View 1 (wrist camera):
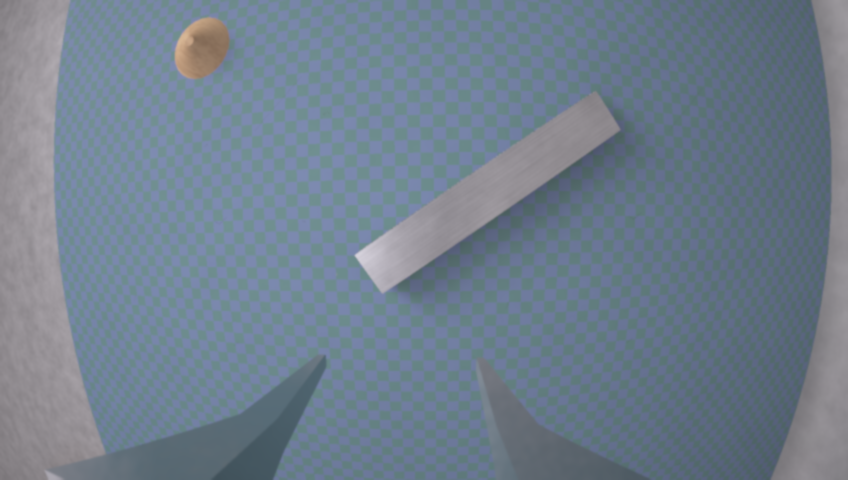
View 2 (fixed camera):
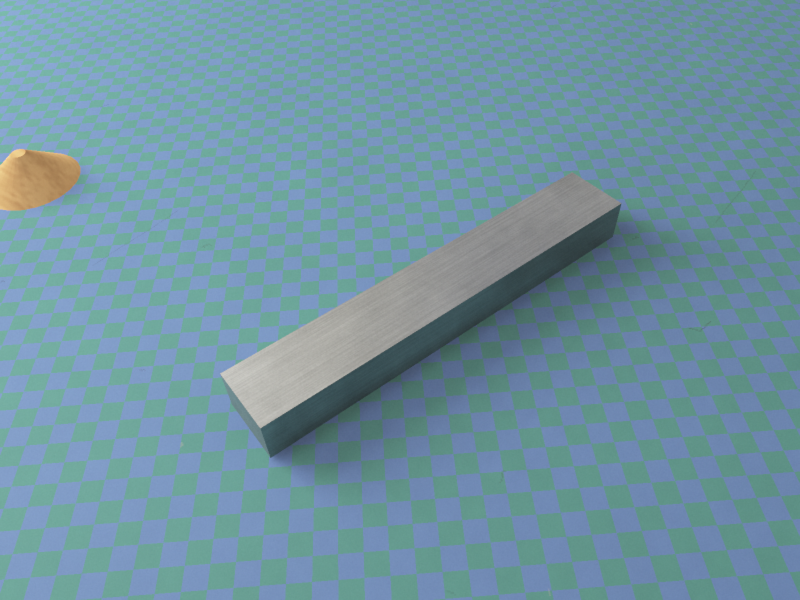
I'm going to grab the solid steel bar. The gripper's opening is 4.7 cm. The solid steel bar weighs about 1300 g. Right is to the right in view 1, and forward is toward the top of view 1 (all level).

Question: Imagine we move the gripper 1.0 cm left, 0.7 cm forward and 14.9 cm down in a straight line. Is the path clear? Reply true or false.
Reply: true
